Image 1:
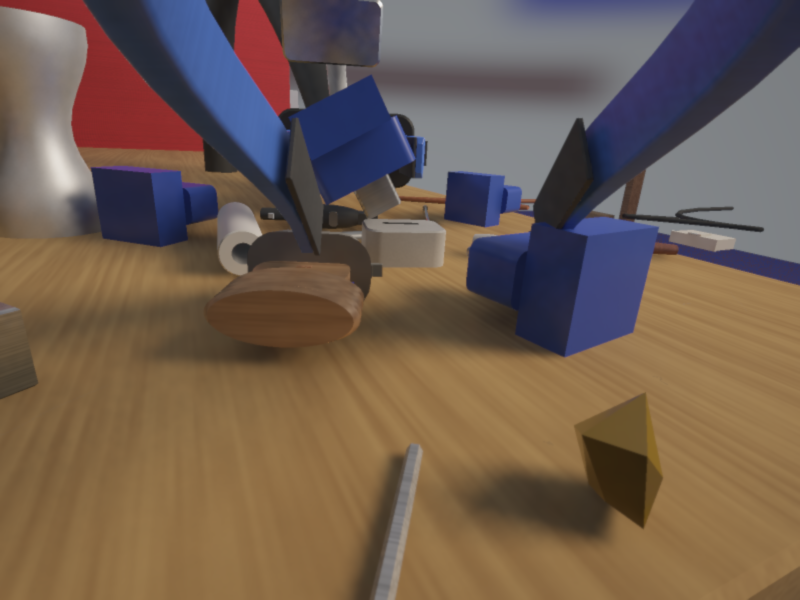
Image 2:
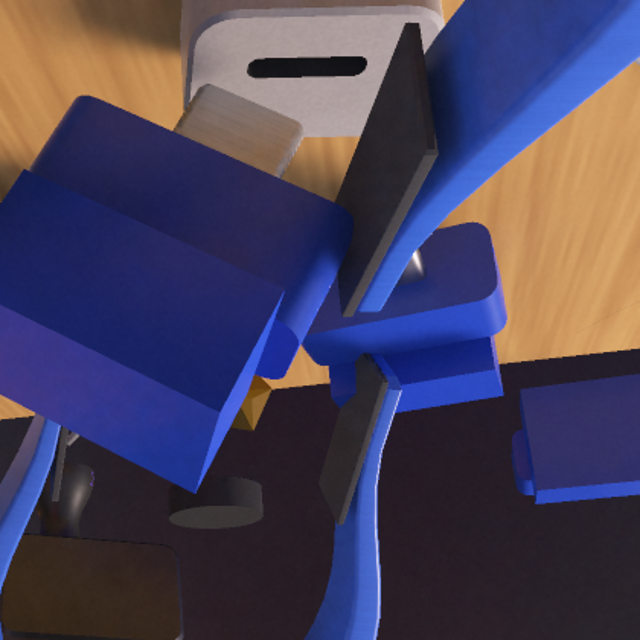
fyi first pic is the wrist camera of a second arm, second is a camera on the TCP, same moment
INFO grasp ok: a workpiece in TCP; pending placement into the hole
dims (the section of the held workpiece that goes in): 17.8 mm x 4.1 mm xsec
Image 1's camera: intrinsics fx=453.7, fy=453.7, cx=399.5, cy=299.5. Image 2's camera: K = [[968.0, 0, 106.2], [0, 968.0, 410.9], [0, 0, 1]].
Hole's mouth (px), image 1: [400, 223]
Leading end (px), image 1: [384, 210]
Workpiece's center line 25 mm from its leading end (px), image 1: [360, 161]
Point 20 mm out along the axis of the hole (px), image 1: [402, 180]
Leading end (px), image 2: [252, 110]
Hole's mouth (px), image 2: [306, 67]
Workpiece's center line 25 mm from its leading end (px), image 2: [178, 237]
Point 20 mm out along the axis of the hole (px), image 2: [318, 179]
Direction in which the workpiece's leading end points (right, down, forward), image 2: [0.47, -0.83, 0.31]
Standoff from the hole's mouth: 6.1 mm
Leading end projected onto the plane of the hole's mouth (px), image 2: [249, 78]
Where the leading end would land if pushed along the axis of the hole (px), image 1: [383, 223]
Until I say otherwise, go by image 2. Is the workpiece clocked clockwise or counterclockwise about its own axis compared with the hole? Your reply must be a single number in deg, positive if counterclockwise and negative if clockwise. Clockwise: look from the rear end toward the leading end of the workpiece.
-1
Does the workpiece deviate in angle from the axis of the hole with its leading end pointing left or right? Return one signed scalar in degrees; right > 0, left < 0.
+28
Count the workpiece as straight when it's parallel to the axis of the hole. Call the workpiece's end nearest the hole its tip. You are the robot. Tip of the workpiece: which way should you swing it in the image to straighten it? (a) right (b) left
b
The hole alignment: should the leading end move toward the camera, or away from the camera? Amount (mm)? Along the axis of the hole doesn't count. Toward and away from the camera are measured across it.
0.5 mm toward
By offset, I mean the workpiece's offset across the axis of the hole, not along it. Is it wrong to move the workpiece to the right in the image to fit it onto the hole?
No
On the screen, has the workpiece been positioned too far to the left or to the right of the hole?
It has been positioned too far to the left.
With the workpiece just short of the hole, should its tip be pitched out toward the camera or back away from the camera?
Out toward the camera
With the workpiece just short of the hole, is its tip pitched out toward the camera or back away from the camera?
Back away from the camera
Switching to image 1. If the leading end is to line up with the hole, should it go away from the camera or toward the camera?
Away
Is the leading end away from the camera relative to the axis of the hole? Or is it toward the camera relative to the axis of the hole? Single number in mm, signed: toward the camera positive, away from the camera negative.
+3.6
